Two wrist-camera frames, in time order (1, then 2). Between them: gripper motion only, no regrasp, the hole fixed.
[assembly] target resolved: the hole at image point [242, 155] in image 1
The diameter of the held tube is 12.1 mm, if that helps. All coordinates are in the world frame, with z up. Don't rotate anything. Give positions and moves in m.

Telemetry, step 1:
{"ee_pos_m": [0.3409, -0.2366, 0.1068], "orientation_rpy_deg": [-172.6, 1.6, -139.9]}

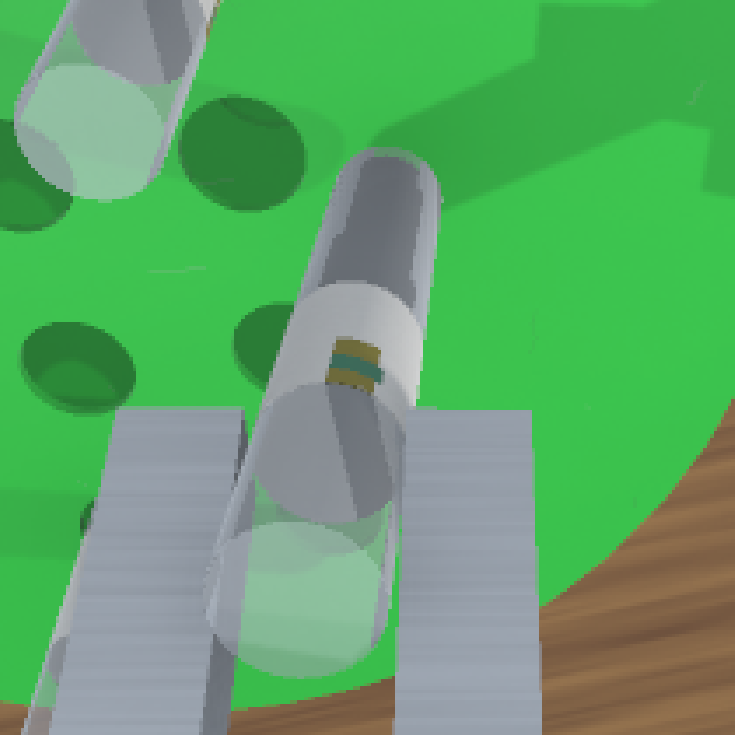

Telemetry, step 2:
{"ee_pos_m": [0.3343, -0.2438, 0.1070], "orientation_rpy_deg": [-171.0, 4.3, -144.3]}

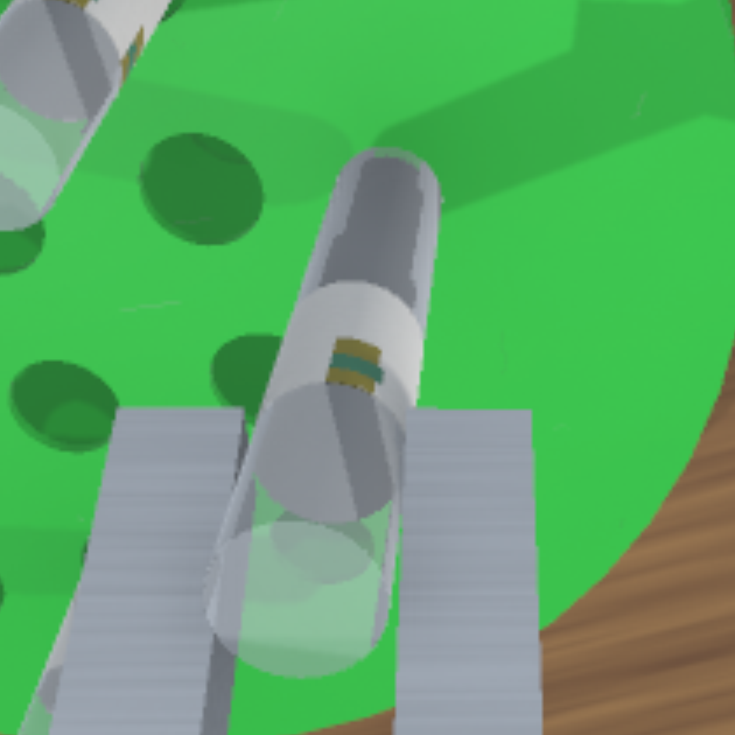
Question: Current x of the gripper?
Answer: 0.3343 m
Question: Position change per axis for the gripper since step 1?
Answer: [-0.0066, -0.0072, 0.0002]
